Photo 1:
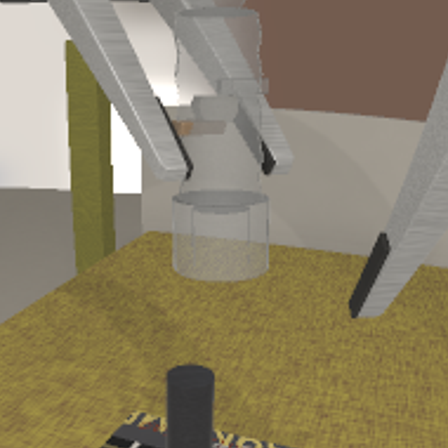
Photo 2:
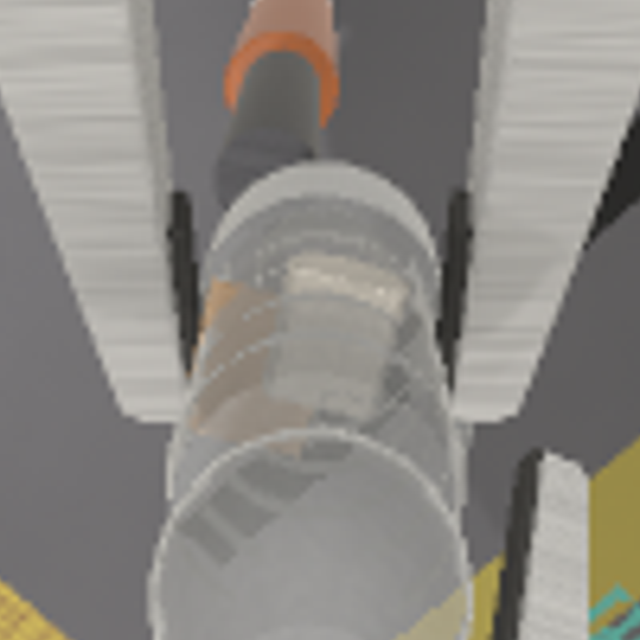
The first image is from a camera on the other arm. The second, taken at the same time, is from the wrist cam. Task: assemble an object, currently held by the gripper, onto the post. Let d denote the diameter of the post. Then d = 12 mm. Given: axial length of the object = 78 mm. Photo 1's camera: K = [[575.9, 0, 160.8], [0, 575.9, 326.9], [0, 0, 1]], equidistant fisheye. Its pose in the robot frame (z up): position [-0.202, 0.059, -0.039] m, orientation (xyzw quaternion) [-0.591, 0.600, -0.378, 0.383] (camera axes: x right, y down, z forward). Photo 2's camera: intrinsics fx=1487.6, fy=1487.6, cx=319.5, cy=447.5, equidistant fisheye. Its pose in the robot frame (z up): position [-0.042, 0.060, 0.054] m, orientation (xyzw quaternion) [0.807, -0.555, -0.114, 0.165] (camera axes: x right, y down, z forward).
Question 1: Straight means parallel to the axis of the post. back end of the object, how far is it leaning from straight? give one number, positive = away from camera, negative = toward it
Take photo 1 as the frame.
+2°
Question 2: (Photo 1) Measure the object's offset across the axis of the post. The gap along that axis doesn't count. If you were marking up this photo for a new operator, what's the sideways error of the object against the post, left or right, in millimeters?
Right, 6.7 mm
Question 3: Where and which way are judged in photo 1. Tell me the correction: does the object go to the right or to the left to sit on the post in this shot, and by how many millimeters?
To the left, 6.7 millimeters
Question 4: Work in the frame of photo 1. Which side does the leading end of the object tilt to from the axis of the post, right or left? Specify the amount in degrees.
1° right
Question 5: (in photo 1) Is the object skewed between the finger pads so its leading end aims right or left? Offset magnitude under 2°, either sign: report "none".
none
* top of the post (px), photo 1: (190, 375)
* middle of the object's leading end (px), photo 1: (221, 267)
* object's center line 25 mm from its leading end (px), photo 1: (220, 156)
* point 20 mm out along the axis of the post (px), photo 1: (191, 300)
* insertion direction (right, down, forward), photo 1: [0.01, 0.91, 0.42]
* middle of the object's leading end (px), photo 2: (322, 272)
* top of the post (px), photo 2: (266, 180)
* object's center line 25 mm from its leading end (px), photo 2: (320, 352)
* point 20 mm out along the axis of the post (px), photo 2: (259, 225)
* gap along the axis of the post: 28.0 mm
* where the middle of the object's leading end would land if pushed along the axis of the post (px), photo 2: (322, 202)
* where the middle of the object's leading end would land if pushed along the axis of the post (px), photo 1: (217, 375)
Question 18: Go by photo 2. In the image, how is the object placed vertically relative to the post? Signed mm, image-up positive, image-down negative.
-2.5 mm
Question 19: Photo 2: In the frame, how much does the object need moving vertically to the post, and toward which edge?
2.5 mm, toward the top edge
